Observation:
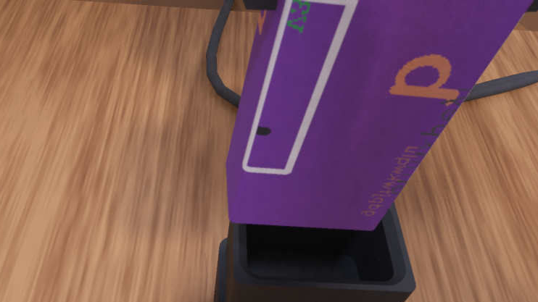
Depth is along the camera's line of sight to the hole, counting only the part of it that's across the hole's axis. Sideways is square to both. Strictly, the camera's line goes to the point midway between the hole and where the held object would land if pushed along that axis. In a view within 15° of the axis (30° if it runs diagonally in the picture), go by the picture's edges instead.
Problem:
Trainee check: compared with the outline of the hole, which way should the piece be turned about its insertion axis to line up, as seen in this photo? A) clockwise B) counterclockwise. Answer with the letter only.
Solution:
A

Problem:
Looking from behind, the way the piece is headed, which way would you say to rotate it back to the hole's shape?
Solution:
Clockwise.

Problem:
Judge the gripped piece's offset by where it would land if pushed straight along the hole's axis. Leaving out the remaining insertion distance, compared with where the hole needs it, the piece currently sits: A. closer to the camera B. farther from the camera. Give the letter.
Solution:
A

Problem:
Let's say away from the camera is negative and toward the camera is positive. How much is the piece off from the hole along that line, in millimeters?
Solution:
+4.1 mm

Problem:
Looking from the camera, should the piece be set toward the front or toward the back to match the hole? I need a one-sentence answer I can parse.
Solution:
It should be set toward the back.

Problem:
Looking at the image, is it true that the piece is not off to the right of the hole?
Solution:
Yes

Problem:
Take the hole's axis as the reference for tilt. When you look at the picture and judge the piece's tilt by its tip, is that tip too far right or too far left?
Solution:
The tip is too far left.

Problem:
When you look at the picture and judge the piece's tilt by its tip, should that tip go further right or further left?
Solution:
The tip should go further right.

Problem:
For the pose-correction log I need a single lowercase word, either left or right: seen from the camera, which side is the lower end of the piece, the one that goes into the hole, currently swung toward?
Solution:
left
